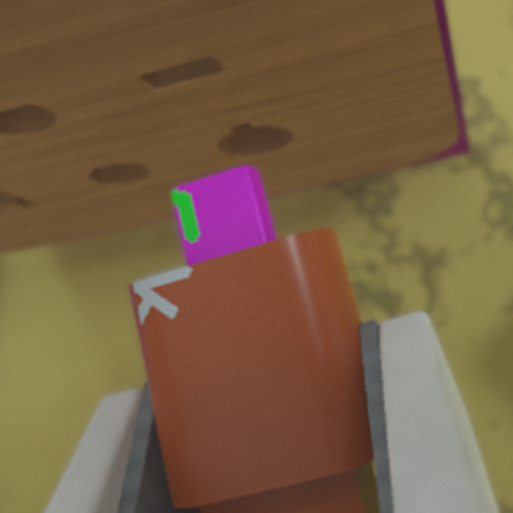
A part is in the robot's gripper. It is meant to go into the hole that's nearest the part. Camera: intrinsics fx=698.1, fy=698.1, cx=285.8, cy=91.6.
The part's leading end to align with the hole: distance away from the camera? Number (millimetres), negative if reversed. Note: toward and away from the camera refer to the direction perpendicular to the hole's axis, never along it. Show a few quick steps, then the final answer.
Tip at (214, 178), hole at (183, 74)
Gap along the axis ≈ 12.0 mm
Pushed straight in, it lands at (202, 59)
Its miss has a component of 13.1 px closer to the camera
Scale that way ≈ 4.66 px/mm
Offset = 13.1 / 4.66 = 2.8 mm
=> 2.8
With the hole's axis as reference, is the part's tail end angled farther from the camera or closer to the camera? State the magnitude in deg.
farther, 8°
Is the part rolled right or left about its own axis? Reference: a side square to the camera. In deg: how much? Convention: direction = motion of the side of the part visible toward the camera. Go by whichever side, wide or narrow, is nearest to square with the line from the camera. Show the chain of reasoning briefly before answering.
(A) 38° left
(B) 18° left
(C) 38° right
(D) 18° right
Across its tip, its midline runs from (176, 190) to (253, 166)
Square to the camera, that would run from (173, 189) to (255, 168)
So it's rolled about 18° left
=> B
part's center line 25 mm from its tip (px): (288, 480)
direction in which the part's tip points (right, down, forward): [-0.26, -0.93, 0.27]
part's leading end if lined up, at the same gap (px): (193, 190)
